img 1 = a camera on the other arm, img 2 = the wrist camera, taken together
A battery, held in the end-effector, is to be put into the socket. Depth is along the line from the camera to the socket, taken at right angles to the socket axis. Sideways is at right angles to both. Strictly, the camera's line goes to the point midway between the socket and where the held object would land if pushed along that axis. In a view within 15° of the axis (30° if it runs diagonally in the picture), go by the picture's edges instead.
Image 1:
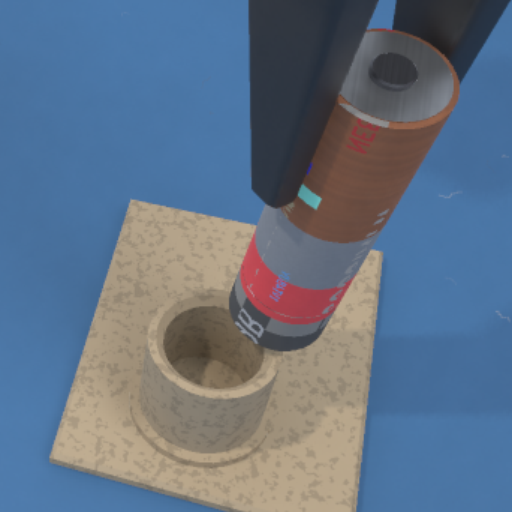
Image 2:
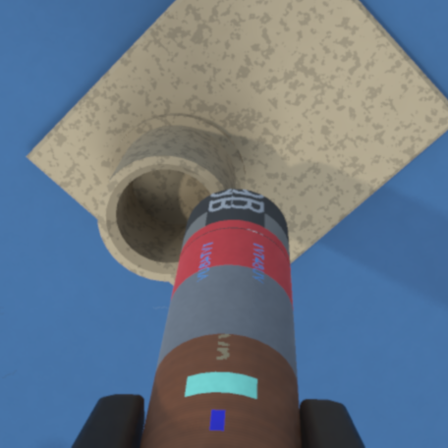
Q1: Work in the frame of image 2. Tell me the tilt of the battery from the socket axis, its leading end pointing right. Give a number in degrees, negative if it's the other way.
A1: 0.3

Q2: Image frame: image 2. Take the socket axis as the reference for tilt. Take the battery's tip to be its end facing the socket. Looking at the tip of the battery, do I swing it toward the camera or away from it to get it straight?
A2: Away

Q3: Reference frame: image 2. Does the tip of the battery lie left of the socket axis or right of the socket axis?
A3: right

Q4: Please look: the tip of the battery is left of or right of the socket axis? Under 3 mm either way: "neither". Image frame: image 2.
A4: right
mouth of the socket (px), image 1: (214, 341)
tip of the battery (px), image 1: (277, 309)
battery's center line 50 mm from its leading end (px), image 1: (357, 144)
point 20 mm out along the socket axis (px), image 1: (230, 276)
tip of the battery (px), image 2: (237, 232)
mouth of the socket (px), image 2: (165, 220)
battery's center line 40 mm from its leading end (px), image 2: (224, 407)
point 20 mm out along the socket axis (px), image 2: (150, 274)
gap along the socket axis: 2.9 mm
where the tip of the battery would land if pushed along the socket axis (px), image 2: (237, 226)
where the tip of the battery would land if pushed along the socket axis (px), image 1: (274, 317)
